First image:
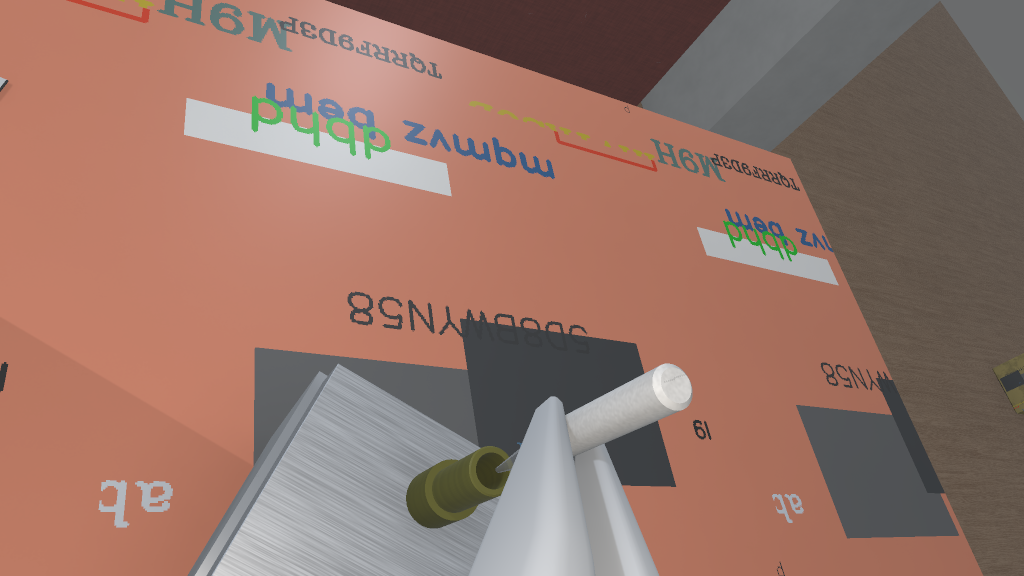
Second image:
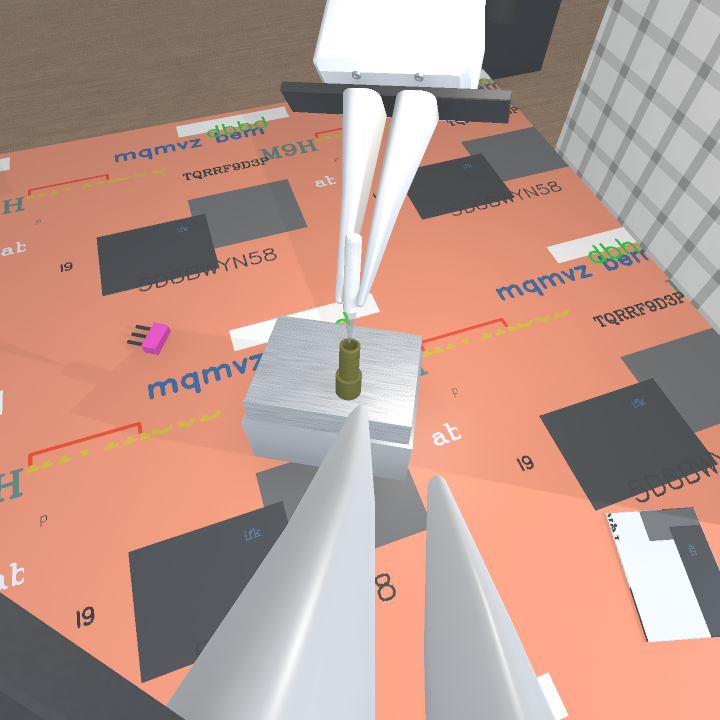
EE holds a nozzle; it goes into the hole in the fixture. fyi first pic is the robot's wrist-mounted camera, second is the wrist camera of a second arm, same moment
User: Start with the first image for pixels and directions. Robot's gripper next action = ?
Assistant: It's lined up and straight, so guide it straight in.
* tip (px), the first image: [497, 470]
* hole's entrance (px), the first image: [492, 470]
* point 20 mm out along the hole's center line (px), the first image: [529, 453]
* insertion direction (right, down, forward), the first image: [-0.44, 0.39, 0.81]
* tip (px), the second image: [349, 342]
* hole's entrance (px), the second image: [349, 345]
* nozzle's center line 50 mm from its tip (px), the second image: [352, 272]
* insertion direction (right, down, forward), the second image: [-0.04, 0.70, 0.72]
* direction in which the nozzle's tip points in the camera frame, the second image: [-0.04, 0.69, 0.72]
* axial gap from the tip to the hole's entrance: 2.2 mm
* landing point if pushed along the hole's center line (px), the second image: [349, 344]
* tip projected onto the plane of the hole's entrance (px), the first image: [494, 471]
